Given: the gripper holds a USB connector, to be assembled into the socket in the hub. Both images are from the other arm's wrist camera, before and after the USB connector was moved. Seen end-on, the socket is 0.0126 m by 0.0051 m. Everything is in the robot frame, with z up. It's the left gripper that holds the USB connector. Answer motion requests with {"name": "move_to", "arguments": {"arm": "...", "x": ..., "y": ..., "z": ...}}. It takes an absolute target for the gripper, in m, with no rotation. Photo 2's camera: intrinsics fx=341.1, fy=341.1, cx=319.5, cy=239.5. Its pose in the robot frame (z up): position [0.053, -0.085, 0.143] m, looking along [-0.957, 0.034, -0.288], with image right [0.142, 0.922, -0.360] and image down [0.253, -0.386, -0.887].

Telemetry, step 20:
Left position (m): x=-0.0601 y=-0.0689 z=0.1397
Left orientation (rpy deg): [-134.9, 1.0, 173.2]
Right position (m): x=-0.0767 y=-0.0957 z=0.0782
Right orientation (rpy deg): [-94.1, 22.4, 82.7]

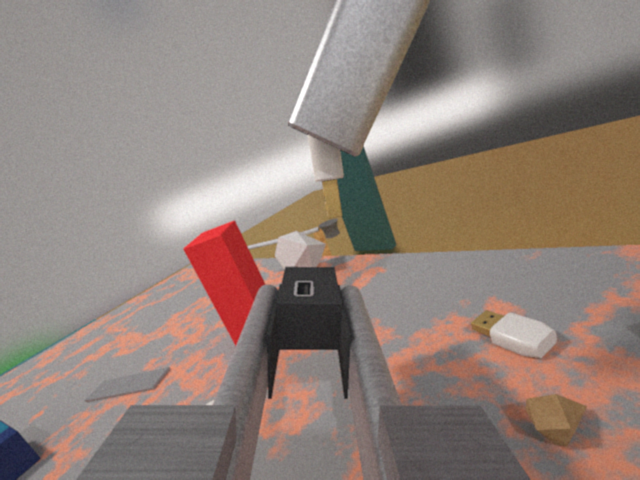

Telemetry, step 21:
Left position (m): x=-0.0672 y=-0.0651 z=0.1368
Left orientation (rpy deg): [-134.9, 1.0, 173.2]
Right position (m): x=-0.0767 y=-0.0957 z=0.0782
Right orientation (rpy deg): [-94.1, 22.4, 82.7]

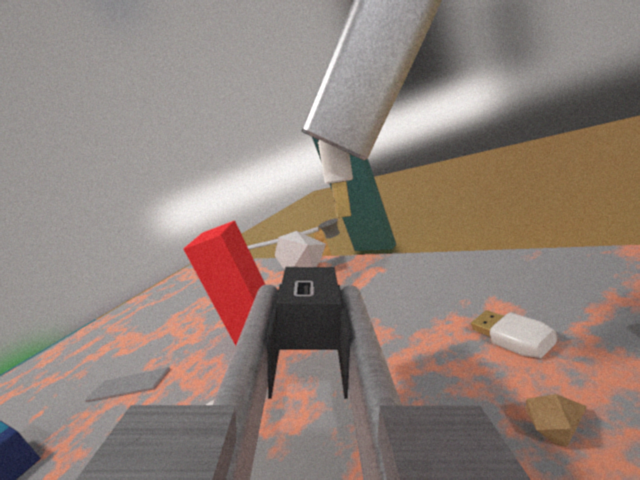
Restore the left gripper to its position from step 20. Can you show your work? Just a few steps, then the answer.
Now at x=-0.0672 y=-0.0651 z=0.1368
Move by x=0.0071 y=-0.0038 z=0.0029
x: -0.0672 + 0.0071 = -0.0601
y: -0.0651 - 0.0038 = -0.0689
z: 0.1368 + 0.0029 = 0.1397
So: {"name": "move_to", "arguments": {"arm": "left", "x": -0.0601, "y": -0.0689, "z": 0.1397}}

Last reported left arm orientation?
[-134.9, 1.0, 173.2]

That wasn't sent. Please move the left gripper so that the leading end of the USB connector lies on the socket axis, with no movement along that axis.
{"name": "move_to", "arguments": {"arm": "left", "x": -0.0692, "y": -0.0777, "z": 0.1420}}
